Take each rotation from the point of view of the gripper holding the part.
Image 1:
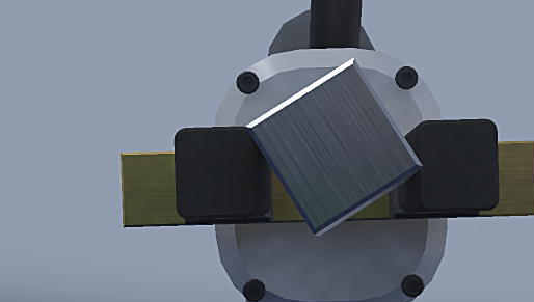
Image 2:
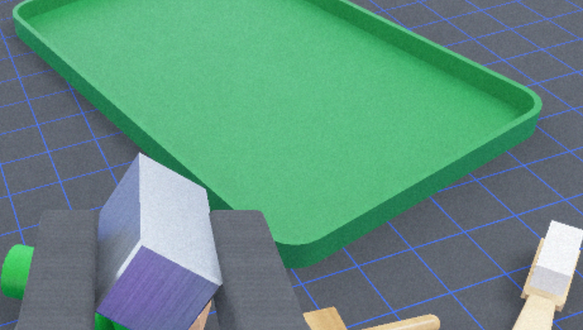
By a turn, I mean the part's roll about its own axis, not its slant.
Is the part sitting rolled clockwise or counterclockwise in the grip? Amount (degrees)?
clockwise, 31°
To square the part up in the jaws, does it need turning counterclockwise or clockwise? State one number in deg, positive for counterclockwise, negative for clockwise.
31
